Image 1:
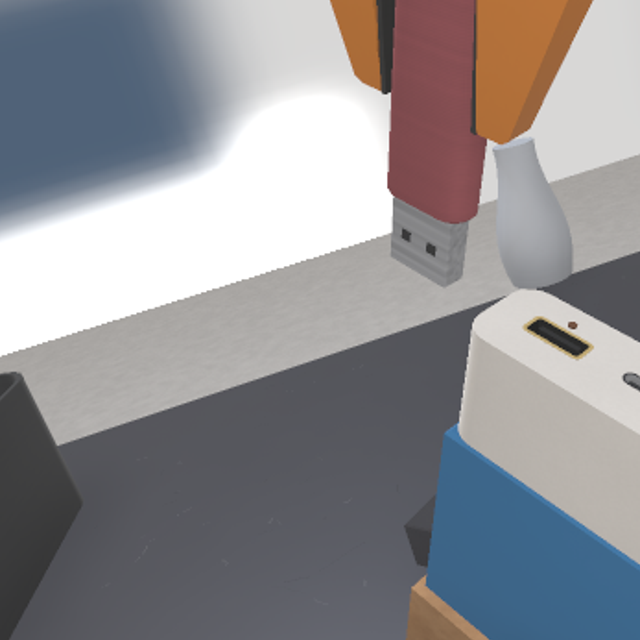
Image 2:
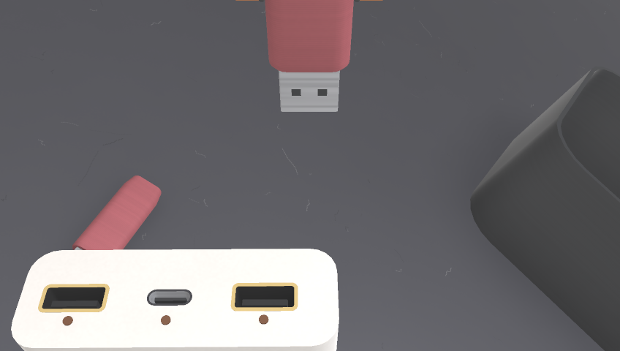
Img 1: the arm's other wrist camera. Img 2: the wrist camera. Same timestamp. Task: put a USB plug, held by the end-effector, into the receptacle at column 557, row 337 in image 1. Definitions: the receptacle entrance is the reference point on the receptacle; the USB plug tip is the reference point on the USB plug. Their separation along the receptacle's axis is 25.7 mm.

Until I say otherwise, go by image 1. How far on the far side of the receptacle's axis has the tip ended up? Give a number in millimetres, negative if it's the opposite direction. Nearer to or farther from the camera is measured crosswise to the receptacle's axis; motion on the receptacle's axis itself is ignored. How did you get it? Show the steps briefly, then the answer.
Image 1: tip at (425, 267), receptacle at (557, 337)
Image 2: tip at (309, 105), receptacle at (264, 296)
Let g be the gap along the axis, d the offset away from image 1's camera, and s the offset to the right in image 1
s ≈ -25.2 mm
In image 1 it looks 6.2 mm out along the axis: 0.8 g + 0.6 d + 0.06 s = 6.2
In image 2 it looks 38.3 mm out along the axis: 0.47 g - 0.8 d - 0.36 s = 38.3
Solving: g = 25.7 mm, d = -21.4 mm
Answer: -21.4
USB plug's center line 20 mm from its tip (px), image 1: (435, 152)
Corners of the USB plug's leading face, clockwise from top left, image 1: (389, 257), (408, 247), (462, 278), (444, 289)
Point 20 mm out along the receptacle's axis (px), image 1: (577, 252)
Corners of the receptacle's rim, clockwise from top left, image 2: (236, 286), (294, 286), (294, 307), (234, 307)
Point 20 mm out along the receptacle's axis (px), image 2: (258, 245)
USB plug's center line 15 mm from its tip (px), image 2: (309, 49)
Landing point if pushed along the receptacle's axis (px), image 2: (309, 180)
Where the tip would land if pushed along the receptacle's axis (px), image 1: (415, 386)
